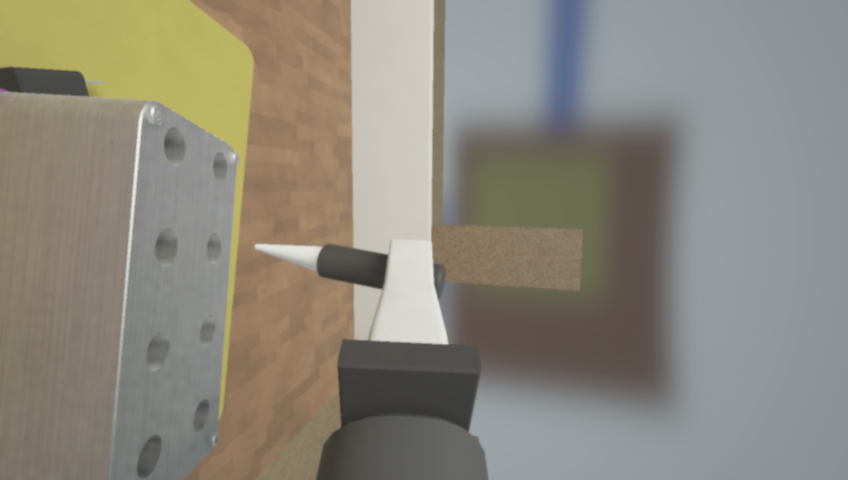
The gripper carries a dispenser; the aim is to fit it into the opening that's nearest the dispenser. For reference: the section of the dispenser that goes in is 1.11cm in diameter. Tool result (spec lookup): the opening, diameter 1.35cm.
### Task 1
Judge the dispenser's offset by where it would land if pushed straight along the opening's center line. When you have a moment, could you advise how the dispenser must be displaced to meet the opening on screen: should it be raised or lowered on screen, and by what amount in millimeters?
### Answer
Lowered, 1.7 mm

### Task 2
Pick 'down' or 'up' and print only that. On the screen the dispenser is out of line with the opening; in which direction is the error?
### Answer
up

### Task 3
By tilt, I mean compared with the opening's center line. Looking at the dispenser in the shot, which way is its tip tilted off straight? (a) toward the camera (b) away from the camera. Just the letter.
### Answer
b

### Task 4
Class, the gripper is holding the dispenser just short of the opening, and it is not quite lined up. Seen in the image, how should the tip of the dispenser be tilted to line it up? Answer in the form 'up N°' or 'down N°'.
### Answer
down 7°

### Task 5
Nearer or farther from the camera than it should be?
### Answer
farther

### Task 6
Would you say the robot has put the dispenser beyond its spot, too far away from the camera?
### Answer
Yes

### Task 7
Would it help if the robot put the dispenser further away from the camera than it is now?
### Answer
No
